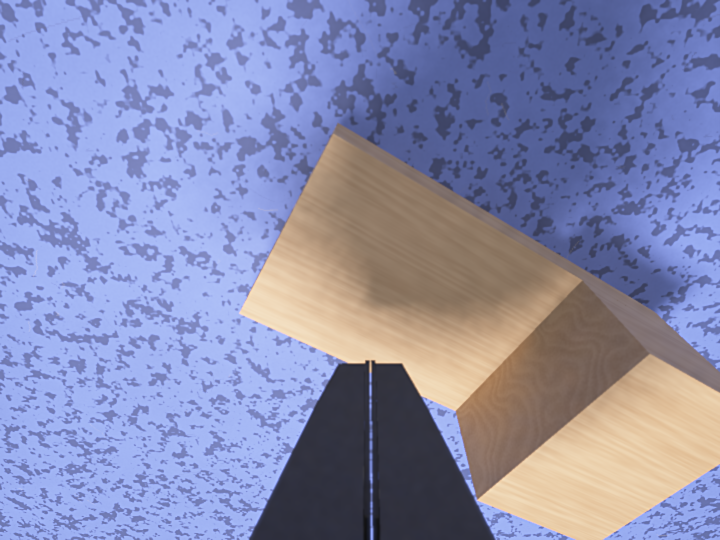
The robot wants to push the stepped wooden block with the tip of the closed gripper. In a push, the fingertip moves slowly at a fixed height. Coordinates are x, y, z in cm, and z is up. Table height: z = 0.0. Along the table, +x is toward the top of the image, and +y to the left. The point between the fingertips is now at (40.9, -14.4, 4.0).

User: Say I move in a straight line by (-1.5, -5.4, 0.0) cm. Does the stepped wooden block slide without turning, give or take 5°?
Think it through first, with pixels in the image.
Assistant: The push goes from (370, 380) to (595, 429).
In the image, it goes mostly right.
The center of mass is at (508, 352). Projected to the push's height, it's at (539, 418).
The push's line passes through the center of mass.
Pushing right, through the center of mass, slides it with almost no turn.
Answer: Yes
